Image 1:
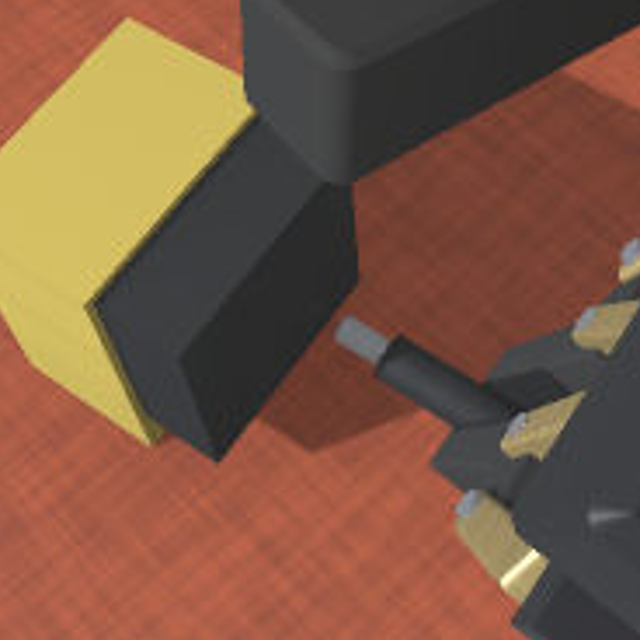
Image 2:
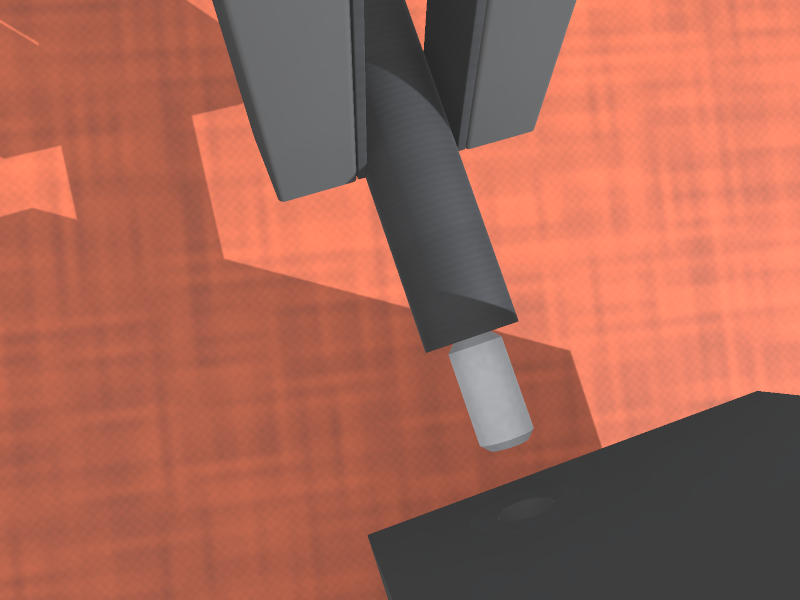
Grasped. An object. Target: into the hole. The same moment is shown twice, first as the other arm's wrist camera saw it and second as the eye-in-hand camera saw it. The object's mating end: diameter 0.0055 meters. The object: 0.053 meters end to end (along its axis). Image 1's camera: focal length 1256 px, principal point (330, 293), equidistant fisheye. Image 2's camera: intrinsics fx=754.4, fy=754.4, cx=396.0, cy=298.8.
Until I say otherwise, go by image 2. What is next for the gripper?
Swing the object's rear end 4 degrees toward the camera, pivoting on its leading end. Then push it straight in.
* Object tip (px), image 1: (340, 326)
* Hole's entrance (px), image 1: (314, 309)
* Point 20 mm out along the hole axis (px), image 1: (399, 360)
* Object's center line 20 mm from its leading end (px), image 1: (427, 380)
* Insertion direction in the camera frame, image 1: [-0.82, -0.48, 0.32]
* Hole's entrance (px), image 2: (525, 509)
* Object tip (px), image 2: (509, 444)
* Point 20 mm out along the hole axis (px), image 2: (461, 313)
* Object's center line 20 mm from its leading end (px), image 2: (442, 251)
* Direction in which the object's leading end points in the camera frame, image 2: [0.32, 0.94, -0.08]
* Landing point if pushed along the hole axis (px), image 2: (530, 509)
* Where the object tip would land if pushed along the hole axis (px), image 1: (312, 309)
